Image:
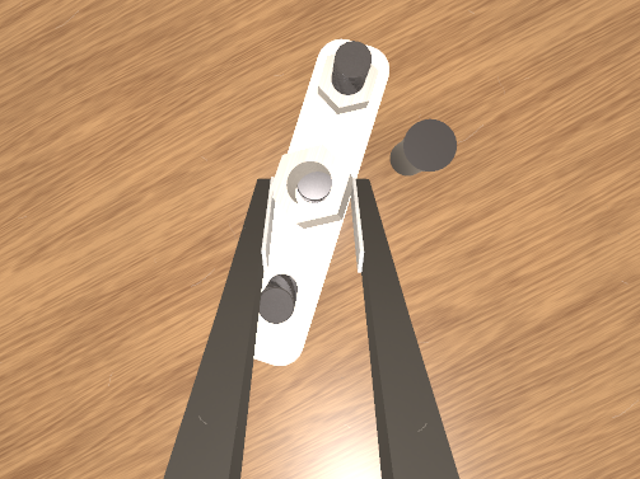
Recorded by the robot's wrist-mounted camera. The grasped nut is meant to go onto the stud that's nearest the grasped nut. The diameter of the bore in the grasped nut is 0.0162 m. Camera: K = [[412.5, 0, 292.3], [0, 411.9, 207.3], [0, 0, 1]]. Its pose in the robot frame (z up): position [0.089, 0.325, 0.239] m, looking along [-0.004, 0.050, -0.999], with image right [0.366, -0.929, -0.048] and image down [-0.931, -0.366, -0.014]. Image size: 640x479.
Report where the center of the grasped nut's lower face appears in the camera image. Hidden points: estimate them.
[316, 192]
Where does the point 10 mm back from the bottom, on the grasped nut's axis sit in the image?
[311, 185]
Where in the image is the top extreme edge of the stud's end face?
[314, 164]
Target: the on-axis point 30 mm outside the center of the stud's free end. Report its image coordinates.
[314, 175]
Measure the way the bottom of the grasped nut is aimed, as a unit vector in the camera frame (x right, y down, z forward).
[0.24, 0.19, 0.95]
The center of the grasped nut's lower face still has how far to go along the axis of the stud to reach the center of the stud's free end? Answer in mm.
Unclear when looking along the axis: probably 2 to 20 mm. A side view would settle it.
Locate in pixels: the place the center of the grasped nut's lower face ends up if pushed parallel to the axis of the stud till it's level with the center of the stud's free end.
[316, 194]
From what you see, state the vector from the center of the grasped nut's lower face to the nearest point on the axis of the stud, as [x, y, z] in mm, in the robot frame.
[4.4, 2.4, 0.0]
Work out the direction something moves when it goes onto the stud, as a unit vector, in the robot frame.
[0.00, 0.00, -1.00]
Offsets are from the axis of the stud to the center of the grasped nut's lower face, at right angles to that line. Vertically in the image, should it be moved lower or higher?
Higher
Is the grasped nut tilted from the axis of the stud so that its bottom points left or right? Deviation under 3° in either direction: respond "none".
Right
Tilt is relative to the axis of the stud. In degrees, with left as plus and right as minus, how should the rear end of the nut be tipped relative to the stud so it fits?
-11°
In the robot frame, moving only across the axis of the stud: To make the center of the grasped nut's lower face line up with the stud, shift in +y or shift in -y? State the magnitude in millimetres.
2.4 mm +y
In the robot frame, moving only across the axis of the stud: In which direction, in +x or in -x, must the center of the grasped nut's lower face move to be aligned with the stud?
+x
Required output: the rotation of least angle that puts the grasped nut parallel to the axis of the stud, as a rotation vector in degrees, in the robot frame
[14, -5, 0]
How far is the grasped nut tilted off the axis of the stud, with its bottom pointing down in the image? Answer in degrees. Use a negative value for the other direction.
10
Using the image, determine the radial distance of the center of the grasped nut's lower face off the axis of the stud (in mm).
5.0
